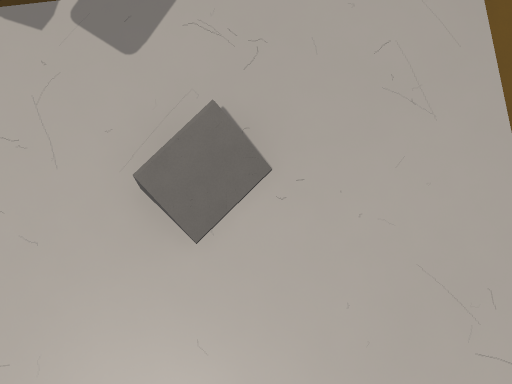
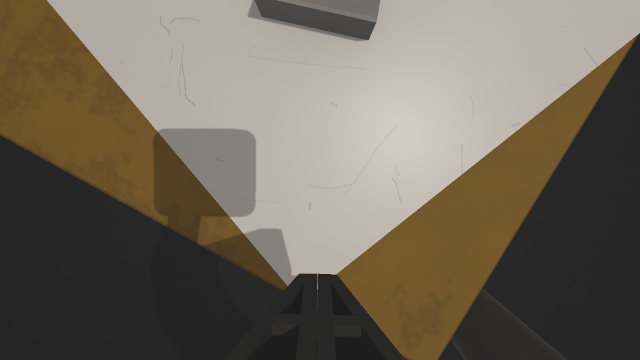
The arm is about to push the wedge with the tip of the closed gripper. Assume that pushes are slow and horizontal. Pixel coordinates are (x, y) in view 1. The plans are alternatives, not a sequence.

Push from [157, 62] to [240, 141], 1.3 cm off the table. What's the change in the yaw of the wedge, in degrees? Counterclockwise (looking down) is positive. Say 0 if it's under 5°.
-44

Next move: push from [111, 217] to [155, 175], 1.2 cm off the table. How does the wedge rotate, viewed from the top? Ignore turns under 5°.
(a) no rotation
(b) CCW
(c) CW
c

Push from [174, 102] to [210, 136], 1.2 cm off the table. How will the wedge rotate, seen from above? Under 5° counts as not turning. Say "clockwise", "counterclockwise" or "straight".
clockwise

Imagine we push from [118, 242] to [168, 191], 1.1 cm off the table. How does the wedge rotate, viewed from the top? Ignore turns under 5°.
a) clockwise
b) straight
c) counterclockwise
b

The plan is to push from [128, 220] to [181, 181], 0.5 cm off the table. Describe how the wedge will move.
It slides along with almost no turn.
